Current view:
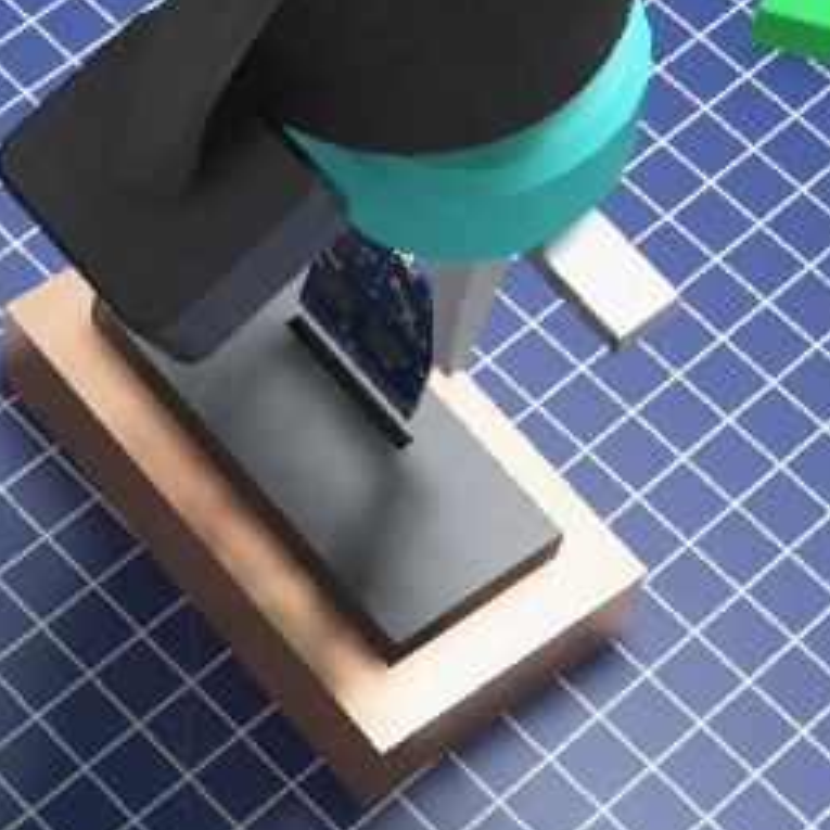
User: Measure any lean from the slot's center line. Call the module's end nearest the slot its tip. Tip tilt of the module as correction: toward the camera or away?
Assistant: As correction, the tip should be tilted 7° away from the camera.
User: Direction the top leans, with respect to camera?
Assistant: Away from the camera.
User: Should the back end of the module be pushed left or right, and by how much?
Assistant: Left, 5°
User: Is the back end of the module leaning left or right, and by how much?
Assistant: Right, 5°
